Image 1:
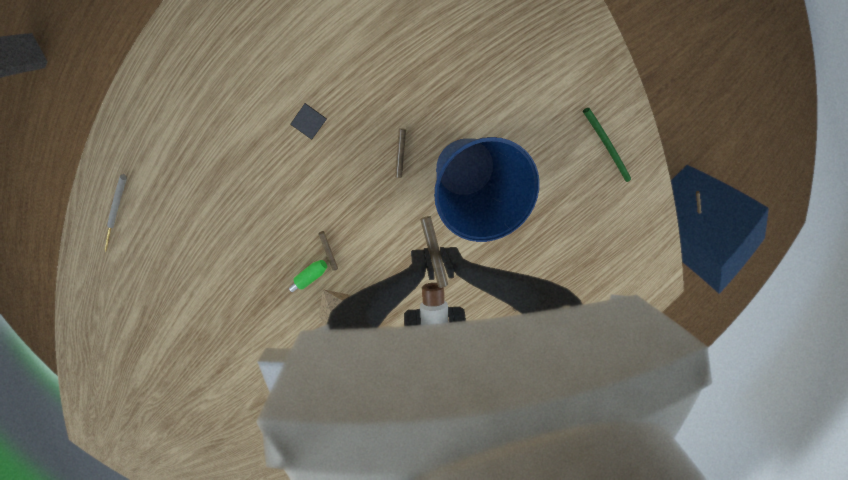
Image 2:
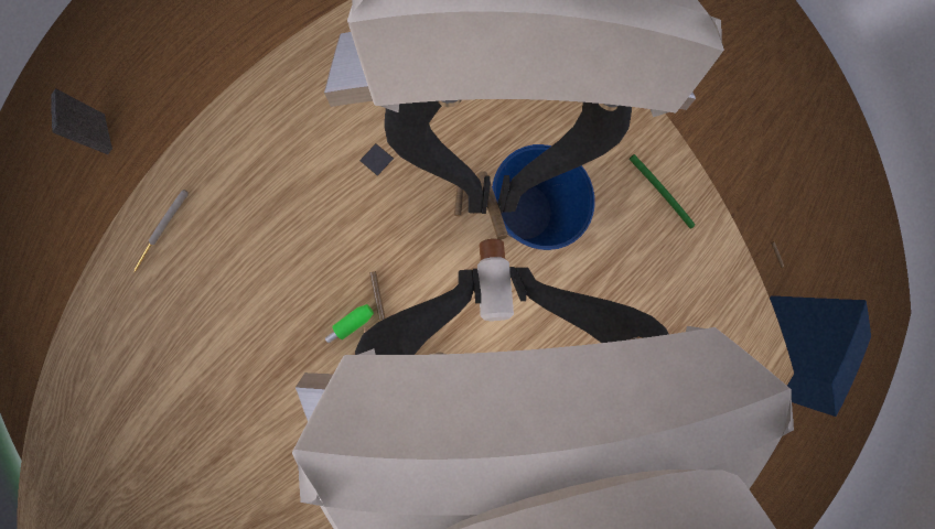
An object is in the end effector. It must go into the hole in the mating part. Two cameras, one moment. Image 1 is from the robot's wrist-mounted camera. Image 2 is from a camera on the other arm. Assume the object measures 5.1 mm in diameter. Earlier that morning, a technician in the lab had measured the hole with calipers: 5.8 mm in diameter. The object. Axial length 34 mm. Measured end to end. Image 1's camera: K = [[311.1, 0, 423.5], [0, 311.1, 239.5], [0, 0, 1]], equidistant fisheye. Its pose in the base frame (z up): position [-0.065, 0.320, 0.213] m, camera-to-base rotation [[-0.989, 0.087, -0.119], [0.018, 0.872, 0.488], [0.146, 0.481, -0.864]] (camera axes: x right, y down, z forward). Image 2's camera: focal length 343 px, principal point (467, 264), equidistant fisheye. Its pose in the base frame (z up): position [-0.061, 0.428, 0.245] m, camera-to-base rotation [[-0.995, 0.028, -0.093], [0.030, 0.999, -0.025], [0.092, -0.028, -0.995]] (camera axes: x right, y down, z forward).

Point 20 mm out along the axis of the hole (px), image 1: (430, 247)
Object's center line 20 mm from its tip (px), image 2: (490, 199)
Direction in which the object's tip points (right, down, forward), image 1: [0.25, 0.94, 0.22]
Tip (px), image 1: (443, 285)
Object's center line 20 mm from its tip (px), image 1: (433, 247)
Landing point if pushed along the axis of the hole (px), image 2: (503, 239)
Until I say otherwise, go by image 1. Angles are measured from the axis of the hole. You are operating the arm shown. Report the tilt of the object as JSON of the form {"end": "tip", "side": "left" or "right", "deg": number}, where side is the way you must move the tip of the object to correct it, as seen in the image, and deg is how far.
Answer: {"end": "tip", "side": "left", "deg": 11}
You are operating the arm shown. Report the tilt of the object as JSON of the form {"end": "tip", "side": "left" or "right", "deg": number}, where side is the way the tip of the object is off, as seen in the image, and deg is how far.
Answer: {"end": "tip", "side": "right", "deg": 11}
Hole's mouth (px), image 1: (432, 286)
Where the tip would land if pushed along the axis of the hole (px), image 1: (443, 287)
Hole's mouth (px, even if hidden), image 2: (491, 243)
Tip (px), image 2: (502, 237)
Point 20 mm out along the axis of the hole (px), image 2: (487, 203)
